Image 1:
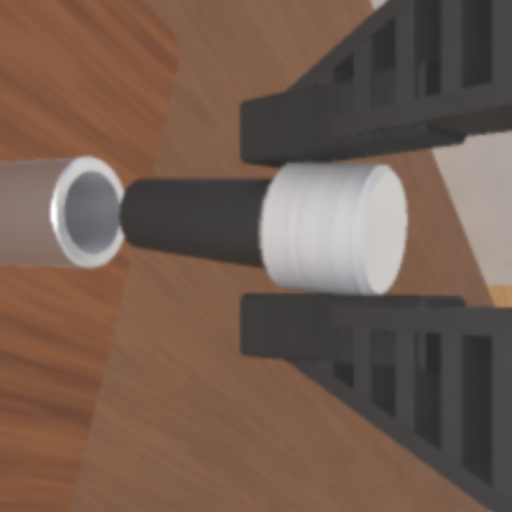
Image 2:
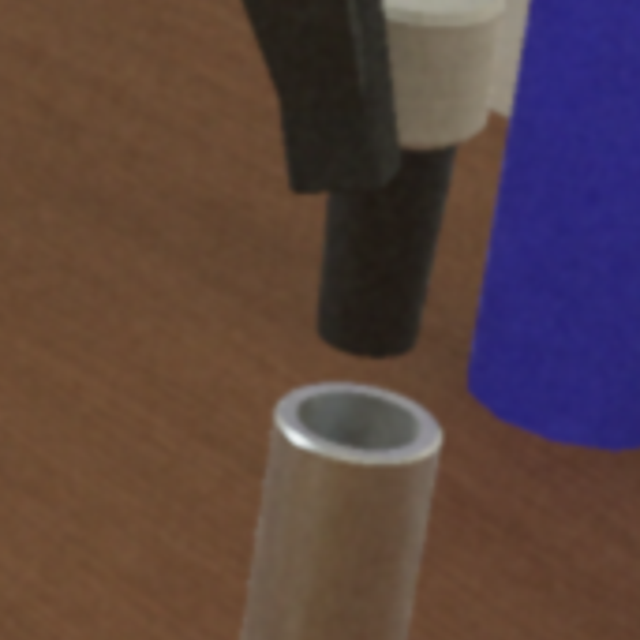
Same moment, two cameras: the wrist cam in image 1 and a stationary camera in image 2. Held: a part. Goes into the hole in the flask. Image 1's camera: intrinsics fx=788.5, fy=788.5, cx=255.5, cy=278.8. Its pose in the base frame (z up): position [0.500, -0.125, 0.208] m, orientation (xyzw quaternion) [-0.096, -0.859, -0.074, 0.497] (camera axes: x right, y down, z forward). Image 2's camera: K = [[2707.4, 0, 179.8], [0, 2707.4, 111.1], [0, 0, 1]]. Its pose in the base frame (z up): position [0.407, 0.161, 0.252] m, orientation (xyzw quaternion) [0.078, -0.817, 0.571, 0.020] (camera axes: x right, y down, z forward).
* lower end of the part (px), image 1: (141, 213)
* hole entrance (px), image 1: (93, 212)
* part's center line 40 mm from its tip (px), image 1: (378, 232)
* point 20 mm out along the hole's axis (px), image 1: (192, 211)
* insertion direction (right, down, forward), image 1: [-0.87, -0.03, 0.49]
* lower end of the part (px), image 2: (366, 332)
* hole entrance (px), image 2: (358, 420)
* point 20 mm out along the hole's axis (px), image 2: (385, 254)
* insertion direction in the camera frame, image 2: [-0.12, 0.93, 0.35]
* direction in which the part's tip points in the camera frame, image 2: [-0.10, 0.90, 0.41]
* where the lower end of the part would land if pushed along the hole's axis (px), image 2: (352, 419)
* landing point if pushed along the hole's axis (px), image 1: (90, 214)
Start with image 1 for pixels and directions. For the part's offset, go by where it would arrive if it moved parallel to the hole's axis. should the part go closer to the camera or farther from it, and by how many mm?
farther from the camera, 1 mm
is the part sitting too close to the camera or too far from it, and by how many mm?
too close to the camera, 1 mm
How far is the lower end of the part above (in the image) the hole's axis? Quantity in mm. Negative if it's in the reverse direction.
0
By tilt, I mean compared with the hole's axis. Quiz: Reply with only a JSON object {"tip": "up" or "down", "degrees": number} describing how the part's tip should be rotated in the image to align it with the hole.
{"tip": "down", "degrees": 4.2}
